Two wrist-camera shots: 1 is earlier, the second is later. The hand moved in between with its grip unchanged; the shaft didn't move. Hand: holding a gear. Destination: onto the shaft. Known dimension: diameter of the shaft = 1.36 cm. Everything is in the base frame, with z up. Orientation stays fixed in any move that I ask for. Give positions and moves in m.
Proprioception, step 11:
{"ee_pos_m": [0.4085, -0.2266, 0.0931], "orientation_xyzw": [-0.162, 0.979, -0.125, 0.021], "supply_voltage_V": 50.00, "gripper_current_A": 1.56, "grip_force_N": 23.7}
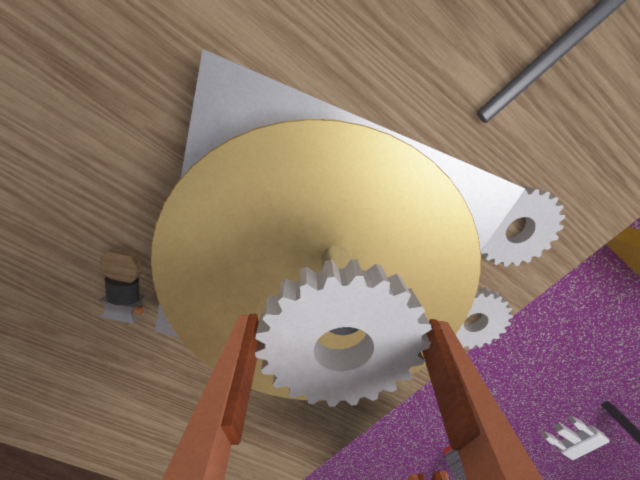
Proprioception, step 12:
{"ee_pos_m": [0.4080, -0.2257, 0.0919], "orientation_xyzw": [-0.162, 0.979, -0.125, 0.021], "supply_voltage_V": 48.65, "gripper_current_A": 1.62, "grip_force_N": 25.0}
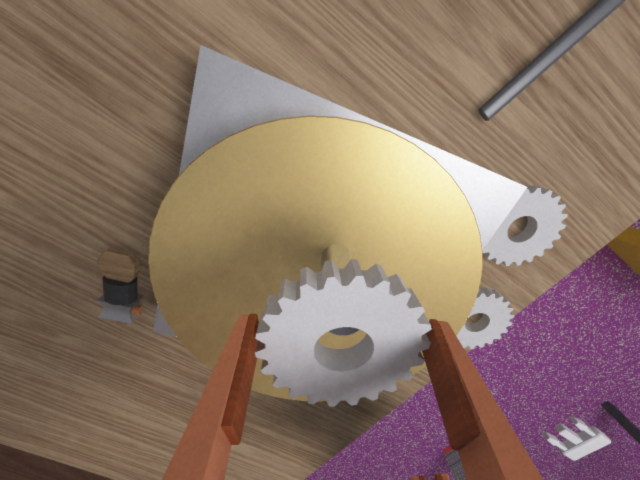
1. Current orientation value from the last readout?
[-0.162, 0.979, -0.125, 0.021]
